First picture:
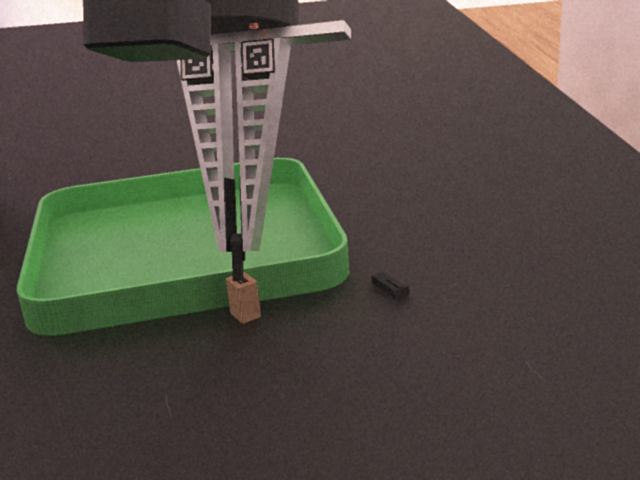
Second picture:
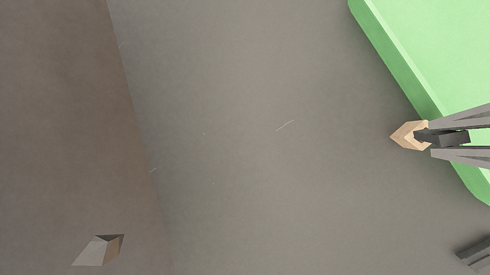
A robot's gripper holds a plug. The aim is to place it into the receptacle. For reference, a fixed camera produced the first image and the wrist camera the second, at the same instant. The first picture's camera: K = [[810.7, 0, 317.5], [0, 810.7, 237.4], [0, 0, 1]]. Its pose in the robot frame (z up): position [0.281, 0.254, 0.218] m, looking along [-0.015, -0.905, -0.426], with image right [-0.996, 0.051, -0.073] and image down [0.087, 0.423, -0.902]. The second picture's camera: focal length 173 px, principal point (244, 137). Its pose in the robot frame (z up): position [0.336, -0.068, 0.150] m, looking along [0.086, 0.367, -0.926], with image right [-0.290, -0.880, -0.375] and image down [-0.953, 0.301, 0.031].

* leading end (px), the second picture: (422, 133)
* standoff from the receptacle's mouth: 1.8 mm
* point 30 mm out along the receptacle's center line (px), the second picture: (466, 136)
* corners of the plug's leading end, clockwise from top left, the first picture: (234, 274), (243, 274), (242, 281), (232, 281)
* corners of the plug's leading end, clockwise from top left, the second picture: (412, 131), (430, 127), (433, 136), (414, 139)
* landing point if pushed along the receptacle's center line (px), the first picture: (238, 281)

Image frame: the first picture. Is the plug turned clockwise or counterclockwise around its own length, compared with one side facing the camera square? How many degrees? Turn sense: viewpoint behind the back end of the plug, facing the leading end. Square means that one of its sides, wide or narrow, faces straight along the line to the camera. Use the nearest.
Unclear from this view: probably between 28.0° clockwise and 3.0° counterclockwise. I'd look again from closer, or from another side.
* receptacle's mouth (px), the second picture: (423, 135)

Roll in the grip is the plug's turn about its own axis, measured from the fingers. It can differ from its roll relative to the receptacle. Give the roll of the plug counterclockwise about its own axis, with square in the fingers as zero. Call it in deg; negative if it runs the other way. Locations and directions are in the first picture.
10.6
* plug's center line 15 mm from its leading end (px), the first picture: (237, 252)
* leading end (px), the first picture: (238, 278)
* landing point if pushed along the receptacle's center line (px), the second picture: (420, 133)
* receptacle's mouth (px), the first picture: (241, 280)

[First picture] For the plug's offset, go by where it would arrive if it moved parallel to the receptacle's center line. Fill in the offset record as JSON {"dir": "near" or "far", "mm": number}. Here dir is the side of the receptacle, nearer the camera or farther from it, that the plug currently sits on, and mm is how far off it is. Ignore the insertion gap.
{"dir": "near", "mm": 0.8}

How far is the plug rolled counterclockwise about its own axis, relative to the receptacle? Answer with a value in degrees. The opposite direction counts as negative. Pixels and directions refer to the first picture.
-33.7

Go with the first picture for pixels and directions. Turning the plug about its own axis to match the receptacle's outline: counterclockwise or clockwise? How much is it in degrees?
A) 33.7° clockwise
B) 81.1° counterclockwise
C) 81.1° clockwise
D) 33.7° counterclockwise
D

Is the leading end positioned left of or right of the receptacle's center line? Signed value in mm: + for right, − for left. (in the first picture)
-1.4

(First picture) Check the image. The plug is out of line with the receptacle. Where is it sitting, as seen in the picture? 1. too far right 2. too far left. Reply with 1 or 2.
2
